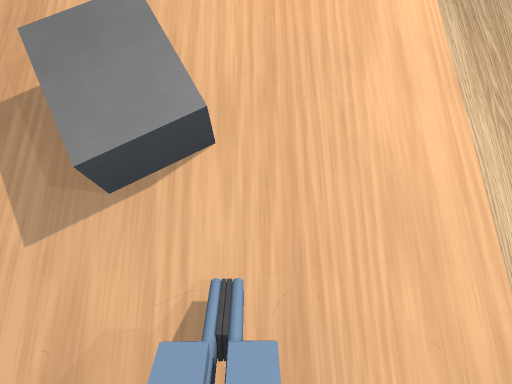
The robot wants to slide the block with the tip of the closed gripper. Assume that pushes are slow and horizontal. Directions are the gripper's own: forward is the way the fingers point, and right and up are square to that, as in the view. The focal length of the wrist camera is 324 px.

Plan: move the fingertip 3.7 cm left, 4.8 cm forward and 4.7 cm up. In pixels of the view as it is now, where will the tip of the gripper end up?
[152, 143]

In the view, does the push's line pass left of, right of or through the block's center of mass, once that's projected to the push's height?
Through it

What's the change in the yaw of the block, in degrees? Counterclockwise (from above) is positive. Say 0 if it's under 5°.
0
